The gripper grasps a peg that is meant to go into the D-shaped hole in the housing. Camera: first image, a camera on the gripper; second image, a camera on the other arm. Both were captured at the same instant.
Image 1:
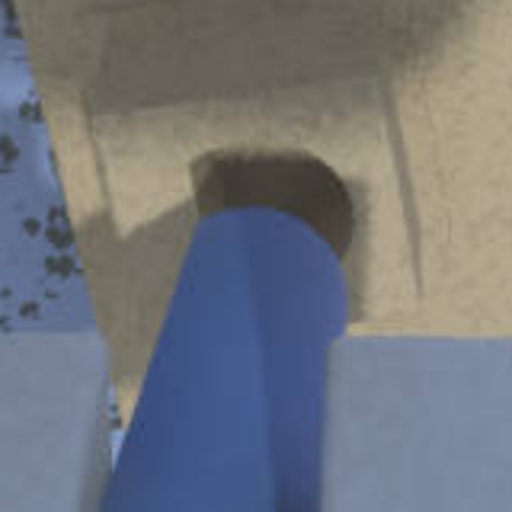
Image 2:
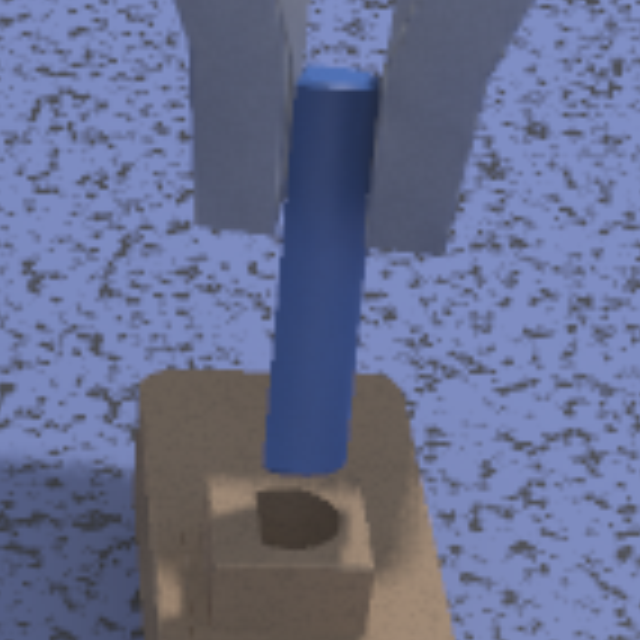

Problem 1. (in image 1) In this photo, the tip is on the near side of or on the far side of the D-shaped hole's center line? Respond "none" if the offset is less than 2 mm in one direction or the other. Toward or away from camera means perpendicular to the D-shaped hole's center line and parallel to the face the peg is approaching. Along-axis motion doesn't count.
none
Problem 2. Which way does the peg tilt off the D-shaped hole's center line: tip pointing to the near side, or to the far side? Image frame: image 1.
far side
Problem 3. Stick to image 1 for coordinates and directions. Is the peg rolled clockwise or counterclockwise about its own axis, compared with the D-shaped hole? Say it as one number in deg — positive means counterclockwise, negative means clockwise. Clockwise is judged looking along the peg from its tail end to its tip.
-11
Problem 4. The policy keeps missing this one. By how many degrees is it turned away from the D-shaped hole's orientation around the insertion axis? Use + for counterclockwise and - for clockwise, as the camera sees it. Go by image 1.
-11°
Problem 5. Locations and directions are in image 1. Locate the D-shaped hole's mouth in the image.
(258, 221)
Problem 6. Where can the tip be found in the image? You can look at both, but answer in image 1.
(251, 299)
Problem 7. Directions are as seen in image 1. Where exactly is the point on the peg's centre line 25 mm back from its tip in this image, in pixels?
(209, 482)
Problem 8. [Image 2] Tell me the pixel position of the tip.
(294, 462)
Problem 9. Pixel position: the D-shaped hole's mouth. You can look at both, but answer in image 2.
(288, 518)
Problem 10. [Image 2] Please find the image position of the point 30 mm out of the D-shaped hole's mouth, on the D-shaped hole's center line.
(312, 296)
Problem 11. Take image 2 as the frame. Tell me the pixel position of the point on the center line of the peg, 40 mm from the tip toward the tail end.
(326, 111)
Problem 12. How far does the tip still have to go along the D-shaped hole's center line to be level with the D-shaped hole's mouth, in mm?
7.9 mm
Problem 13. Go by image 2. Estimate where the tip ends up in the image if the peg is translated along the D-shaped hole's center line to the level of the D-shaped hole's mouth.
(288, 518)
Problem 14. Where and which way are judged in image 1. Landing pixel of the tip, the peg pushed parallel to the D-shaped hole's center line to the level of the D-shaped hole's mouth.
(258, 221)
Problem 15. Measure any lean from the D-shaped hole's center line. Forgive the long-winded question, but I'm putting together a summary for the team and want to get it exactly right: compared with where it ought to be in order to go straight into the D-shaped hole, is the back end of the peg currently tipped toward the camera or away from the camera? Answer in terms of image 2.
Away
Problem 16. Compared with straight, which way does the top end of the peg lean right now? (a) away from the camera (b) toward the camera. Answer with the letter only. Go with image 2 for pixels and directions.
a
